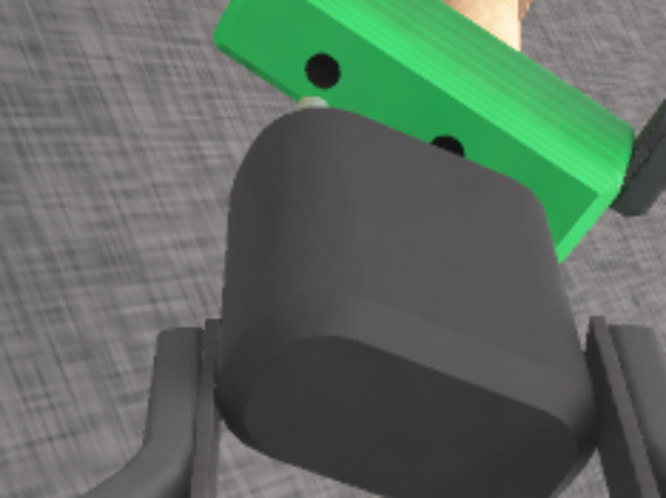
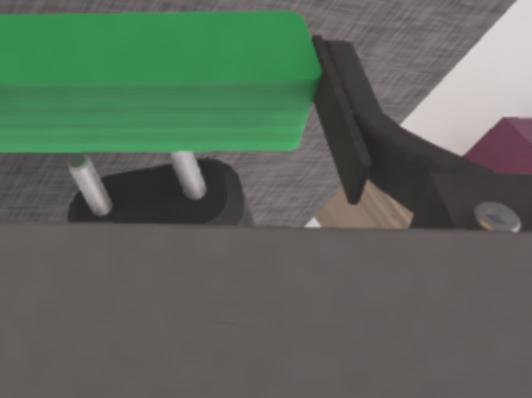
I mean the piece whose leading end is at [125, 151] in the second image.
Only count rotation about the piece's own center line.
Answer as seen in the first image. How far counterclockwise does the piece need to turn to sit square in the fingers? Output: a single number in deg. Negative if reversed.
26
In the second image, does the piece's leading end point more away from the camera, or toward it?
Toward
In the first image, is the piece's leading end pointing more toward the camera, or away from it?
Away
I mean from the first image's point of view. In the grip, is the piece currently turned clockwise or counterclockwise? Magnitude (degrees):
Clockwise, 26°
